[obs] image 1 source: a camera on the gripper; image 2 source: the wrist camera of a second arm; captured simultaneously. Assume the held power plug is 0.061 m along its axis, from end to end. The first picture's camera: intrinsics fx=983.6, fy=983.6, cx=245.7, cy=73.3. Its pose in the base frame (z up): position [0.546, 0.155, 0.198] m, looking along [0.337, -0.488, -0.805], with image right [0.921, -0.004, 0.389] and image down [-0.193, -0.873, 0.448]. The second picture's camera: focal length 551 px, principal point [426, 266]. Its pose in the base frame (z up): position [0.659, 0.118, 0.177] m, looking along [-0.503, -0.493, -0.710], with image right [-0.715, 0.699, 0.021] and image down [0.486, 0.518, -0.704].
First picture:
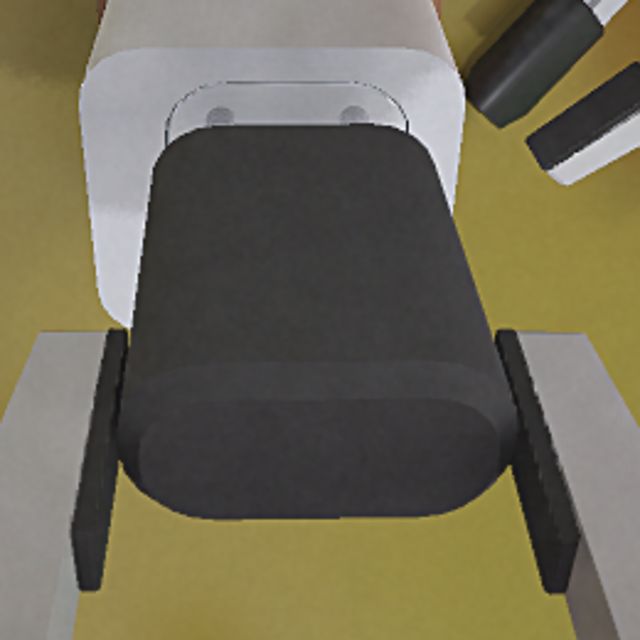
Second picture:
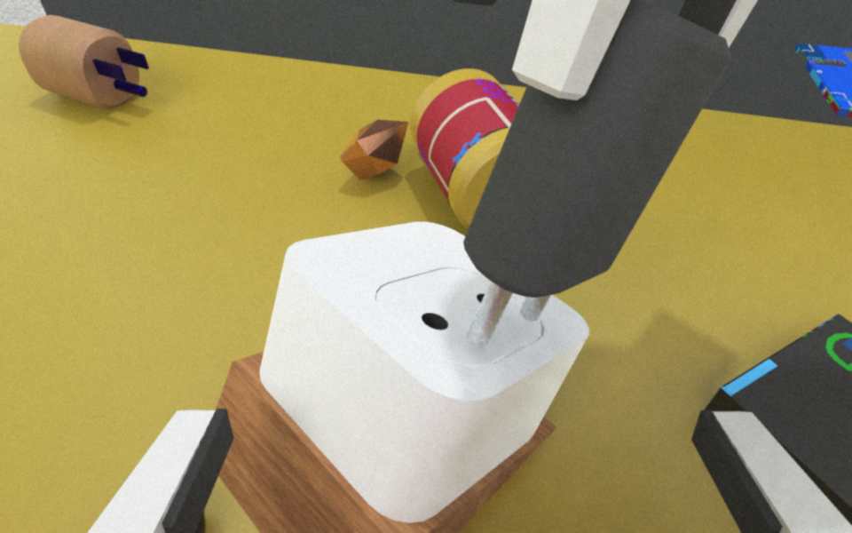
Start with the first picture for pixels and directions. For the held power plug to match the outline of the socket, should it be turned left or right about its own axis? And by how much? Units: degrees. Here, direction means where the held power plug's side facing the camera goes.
0°
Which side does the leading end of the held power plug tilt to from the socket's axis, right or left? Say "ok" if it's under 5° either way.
ok
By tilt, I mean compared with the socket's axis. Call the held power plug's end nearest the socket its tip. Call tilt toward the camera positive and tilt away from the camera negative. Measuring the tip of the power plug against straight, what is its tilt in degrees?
-2°
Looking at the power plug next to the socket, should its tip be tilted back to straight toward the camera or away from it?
Its tip should be tilted back toward the camera.
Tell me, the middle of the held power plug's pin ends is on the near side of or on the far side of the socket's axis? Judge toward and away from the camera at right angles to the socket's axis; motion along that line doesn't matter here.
Near side
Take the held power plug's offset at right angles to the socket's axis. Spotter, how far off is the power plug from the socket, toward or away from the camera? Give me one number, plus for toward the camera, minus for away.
+10 mm
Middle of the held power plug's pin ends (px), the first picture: [287, 117]
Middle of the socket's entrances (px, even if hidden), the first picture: [286, 165]
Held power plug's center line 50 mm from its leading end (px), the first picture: [310, 371]
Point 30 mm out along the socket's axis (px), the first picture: [292, 303]
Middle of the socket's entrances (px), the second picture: [463, 310]
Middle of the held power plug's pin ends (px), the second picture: [503, 328]
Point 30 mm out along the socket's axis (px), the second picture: [516, 181]
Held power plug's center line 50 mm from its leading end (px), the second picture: [624, 85]
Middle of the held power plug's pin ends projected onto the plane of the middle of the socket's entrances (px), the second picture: [499, 337]
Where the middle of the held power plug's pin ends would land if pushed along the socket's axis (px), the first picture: [286, 109]
